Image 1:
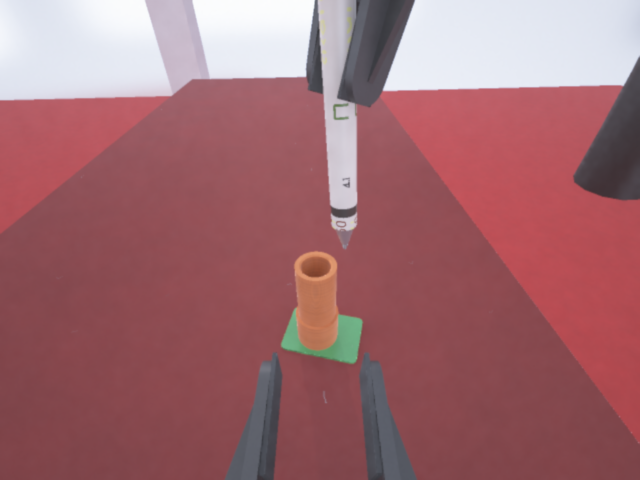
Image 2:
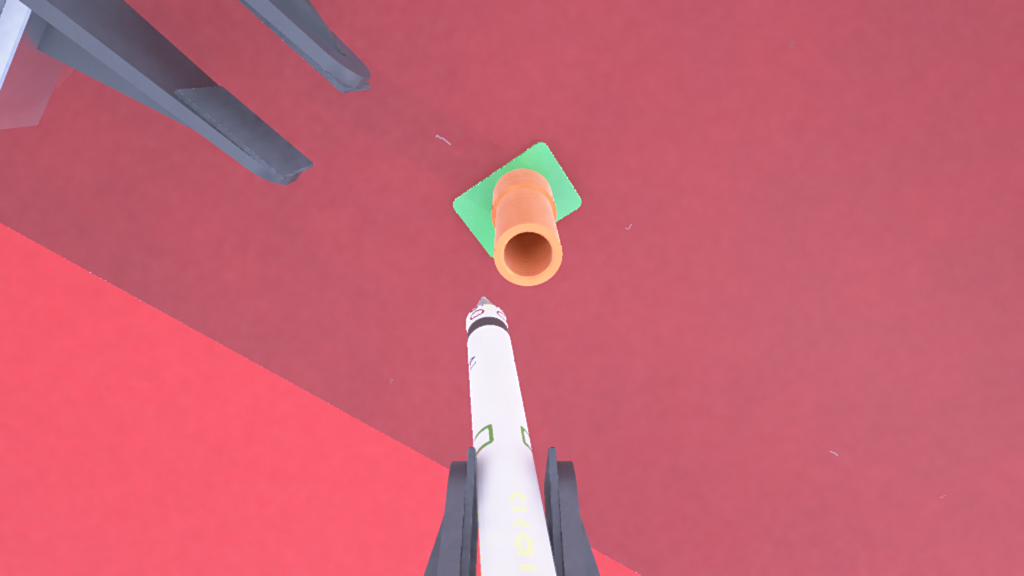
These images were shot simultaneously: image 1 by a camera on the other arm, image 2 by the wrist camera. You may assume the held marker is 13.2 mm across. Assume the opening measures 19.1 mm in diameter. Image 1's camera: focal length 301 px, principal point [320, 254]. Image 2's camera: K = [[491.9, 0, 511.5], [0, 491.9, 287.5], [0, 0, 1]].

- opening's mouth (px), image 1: [315, 265]

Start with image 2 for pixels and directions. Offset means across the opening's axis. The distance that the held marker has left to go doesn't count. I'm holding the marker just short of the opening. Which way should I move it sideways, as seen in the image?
Right.

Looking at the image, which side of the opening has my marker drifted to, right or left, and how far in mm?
Left, 16.7 mm
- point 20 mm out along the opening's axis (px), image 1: [314, 240]
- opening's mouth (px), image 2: [528, 255]
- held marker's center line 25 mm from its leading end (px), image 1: [343, 208]
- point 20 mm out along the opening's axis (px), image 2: [530, 279]
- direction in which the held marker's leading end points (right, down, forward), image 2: [-0.11, -0.48, 0.87]
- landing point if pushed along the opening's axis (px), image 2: [485, 273]
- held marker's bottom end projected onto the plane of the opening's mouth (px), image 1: [343, 273]
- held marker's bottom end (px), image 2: [483, 297]
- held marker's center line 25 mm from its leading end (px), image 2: [488, 337]
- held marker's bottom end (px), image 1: [345, 248]

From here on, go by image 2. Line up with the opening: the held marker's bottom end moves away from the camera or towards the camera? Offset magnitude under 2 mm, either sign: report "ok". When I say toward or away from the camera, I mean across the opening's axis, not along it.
towards

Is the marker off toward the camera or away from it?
away

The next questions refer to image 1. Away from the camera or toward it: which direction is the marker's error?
Toward the camera.

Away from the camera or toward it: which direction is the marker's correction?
Away from the camera.
